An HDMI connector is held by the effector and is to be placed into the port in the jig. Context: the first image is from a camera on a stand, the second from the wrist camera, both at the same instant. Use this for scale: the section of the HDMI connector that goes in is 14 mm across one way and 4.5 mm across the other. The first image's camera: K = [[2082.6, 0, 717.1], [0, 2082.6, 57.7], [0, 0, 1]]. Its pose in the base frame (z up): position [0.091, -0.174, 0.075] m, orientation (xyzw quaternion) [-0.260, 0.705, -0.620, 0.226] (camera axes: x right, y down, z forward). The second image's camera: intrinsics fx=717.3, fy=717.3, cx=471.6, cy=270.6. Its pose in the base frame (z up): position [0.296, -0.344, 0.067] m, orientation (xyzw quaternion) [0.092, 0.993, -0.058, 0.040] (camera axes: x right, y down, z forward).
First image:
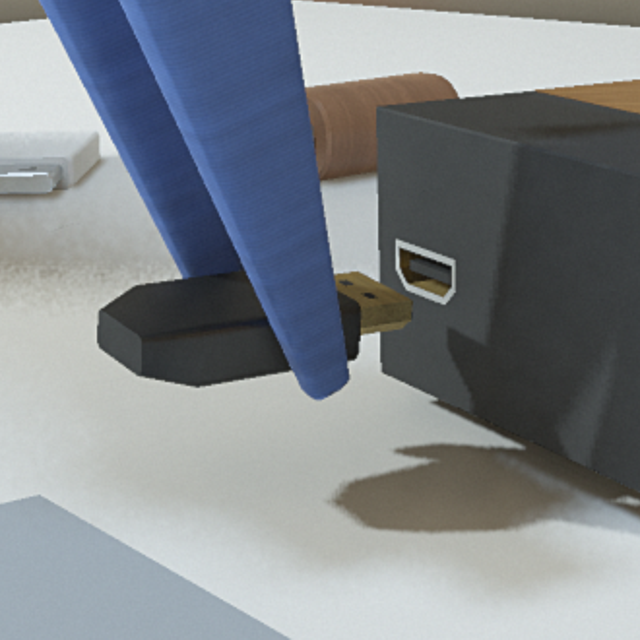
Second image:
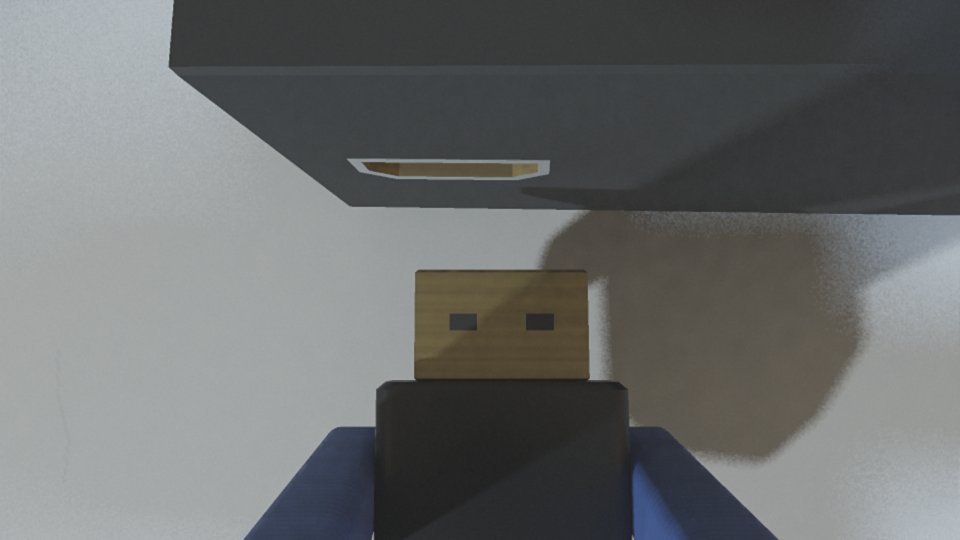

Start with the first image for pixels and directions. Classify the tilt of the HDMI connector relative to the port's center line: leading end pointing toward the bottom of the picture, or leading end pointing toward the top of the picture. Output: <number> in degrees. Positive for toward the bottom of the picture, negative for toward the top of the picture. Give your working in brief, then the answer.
Leading end at (385, 301)
30 mm back along its center line: (172, 334)
If it were straight, that would be at (168, 336)
The difference has a component of 2.1 px toward the top of the picture
At about 8.16 px/mm, that's 2.1 / 8.16 = 0.3 mm
Its back end leans asin(0.3 / 30) = 1° that way, so its leading end points toward the bottom of the picture
Answer: 1

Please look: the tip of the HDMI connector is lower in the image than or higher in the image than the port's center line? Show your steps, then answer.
Leading end at (385, 301), port at (425, 273)
Gap along the axis ≈ 8.4 mm
Pushed straight in, it lands at (440, 292)
Its miss has a component of 21.2 px toward the bottom of the picture
Scale that way ≈ 7.43 px/mm
Offset = 21.2 / 7.43 = 2.9 mm
Answer: Lower

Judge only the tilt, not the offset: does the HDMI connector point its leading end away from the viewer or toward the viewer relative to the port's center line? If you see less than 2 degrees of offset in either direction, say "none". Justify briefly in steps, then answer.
If it were straight, the HDMI connector would be seen about 63° from end-on
It's seen about 60° from end-on
Its back end leans 63 - 60 = 3° toward the viewer, so its leading end points away from the viewer
Answer: Away

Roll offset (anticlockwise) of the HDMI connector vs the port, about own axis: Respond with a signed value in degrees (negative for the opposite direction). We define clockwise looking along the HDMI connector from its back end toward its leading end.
-5

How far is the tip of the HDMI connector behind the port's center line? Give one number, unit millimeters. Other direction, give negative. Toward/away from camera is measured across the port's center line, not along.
-3.6

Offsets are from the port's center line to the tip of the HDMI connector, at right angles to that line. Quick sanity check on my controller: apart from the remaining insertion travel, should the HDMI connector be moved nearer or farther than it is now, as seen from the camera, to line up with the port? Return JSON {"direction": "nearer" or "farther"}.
{"direction": "farther"}
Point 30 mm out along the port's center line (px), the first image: (217, 305)
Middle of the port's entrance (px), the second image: (451, 169)
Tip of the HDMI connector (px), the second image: (500, 272)
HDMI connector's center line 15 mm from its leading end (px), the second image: (501, 455)
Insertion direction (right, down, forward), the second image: [0.03, -0.99, 0.11]
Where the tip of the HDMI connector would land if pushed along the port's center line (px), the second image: (503, 175)

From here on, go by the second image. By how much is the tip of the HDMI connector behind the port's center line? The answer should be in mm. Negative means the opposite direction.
1.4

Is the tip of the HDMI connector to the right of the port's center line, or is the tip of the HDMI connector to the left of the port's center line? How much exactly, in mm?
Right, 4.3 mm

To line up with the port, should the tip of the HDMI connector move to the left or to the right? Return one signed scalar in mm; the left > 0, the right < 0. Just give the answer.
4.3
